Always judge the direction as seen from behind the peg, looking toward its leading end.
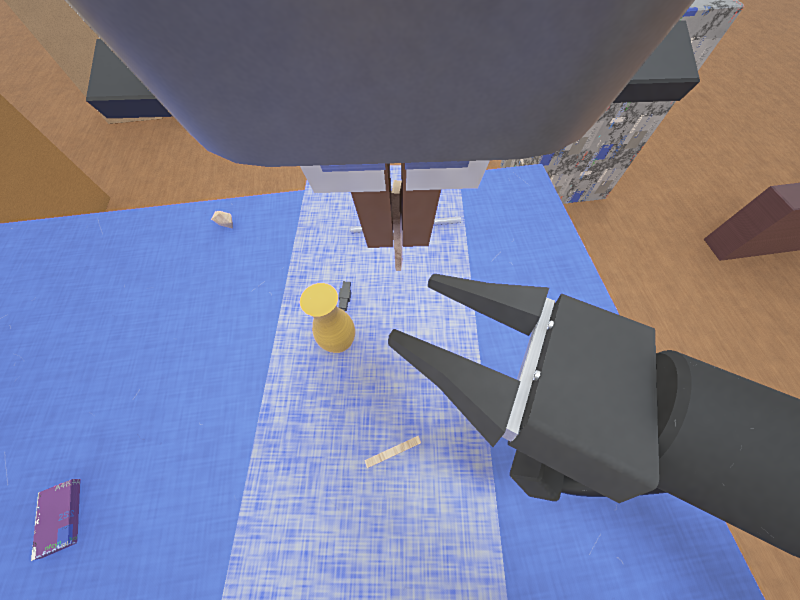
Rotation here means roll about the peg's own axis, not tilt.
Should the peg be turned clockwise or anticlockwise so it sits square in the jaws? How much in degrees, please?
Anticlockwise, 8.7 deg
